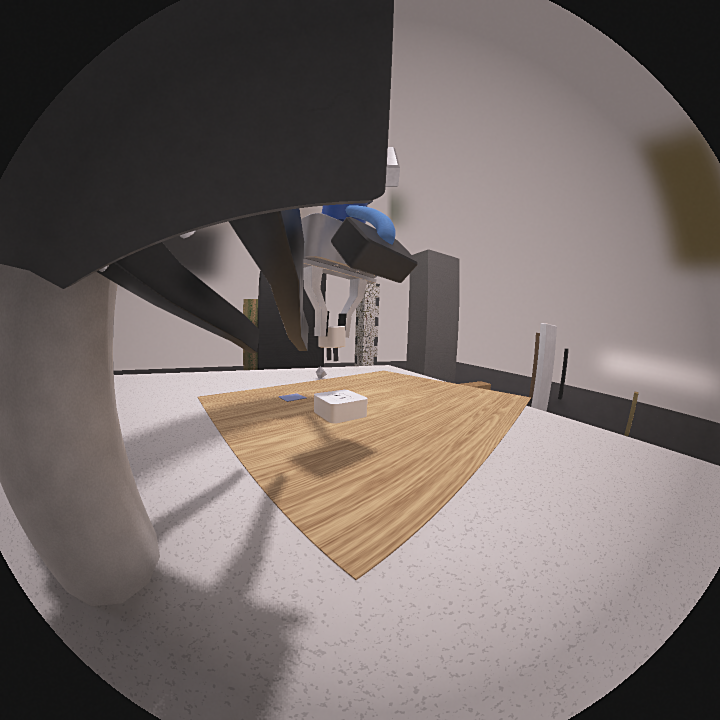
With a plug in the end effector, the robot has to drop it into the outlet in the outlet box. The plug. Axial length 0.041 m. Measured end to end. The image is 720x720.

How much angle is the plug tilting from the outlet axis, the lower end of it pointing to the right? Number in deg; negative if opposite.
3
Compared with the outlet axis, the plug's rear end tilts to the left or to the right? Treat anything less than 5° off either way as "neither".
neither
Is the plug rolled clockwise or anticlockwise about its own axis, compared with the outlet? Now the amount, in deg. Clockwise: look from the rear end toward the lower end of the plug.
Hard to tell from this view: probably between 25° clockwise and 15° anticlockwise. A closer look or another angle would help.
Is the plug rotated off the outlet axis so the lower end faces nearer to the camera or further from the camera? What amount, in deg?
1° further
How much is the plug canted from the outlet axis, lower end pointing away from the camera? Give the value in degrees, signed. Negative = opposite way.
1
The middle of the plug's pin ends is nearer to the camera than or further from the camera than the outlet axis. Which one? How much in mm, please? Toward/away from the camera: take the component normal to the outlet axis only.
Hard to tell from this view: probably between 2 mm further and 21 mm further. A closer look or another angle would help.
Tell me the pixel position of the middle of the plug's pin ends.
(332, 360)
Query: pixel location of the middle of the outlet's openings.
(339, 396)
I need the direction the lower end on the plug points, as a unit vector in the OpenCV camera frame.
[0.02, 0.98, 0.17]
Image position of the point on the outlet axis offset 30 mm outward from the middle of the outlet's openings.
(340, 371)
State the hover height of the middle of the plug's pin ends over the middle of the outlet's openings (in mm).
41
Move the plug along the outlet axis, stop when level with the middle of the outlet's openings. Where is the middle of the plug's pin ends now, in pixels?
(332, 393)
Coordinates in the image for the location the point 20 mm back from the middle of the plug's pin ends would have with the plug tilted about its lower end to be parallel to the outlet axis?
(332, 344)
